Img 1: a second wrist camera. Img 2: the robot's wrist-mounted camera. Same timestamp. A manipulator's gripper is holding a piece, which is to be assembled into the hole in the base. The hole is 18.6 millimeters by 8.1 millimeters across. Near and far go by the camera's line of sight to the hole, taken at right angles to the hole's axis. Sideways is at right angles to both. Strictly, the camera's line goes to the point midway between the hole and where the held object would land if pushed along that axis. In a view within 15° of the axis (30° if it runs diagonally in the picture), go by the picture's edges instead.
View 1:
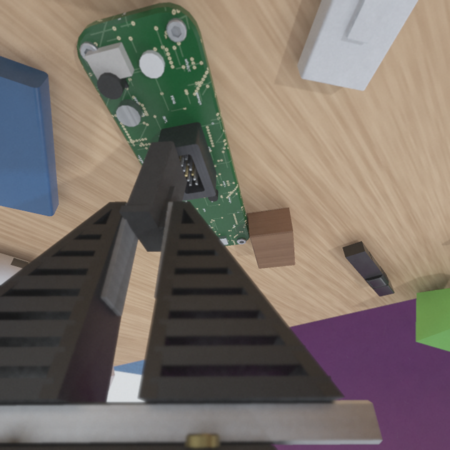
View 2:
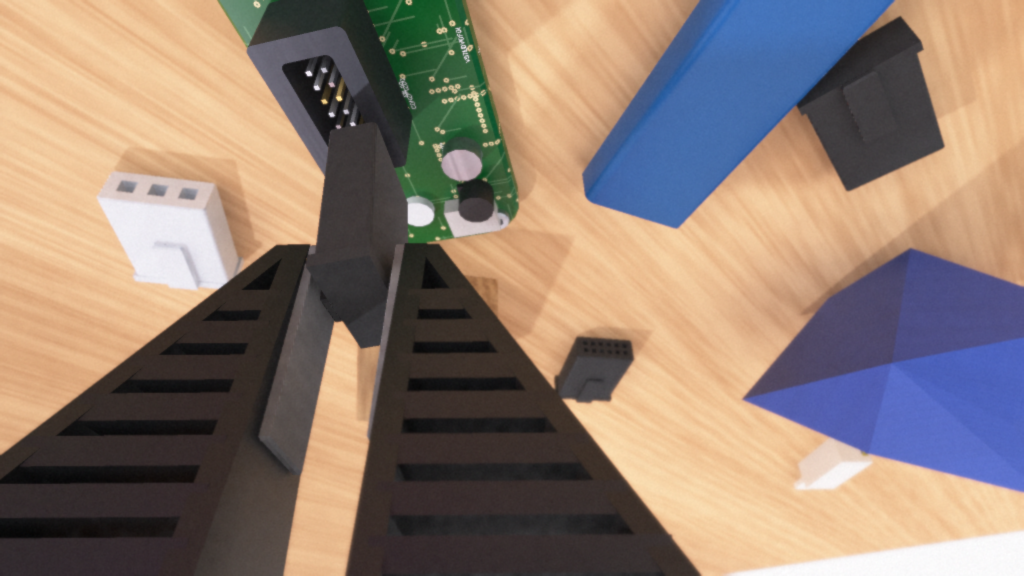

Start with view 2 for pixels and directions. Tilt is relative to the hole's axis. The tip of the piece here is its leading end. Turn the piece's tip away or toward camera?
toward
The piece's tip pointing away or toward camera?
away
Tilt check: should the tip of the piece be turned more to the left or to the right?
right
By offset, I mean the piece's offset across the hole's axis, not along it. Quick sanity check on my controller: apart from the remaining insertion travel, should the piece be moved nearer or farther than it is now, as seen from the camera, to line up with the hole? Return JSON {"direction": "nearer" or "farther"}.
{"direction": "nearer"}
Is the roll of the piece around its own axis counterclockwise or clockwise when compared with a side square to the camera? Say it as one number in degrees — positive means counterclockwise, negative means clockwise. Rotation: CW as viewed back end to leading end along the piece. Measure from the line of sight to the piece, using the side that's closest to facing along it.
21
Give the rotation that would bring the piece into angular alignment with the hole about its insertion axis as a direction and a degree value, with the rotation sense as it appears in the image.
anticlockwise 4 deg
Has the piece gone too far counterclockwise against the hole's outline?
No
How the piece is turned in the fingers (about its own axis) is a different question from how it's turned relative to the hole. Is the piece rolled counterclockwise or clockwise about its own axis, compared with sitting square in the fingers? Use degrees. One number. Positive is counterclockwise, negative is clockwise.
8
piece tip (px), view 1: [170, 163]
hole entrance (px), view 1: [188, 175]
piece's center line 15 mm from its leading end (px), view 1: [159, 197]
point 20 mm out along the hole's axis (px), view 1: [182, 218]
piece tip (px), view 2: [371, 169]
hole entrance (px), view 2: [333, 112]
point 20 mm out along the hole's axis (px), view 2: [308, 202]
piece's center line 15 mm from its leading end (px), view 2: [368, 235]
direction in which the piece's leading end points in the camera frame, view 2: [-0.11, -0.79, 0.61]
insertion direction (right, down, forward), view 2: [-0.01, -0.80, 0.60]
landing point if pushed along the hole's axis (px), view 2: [374, 155]
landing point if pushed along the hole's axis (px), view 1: [171, 156]
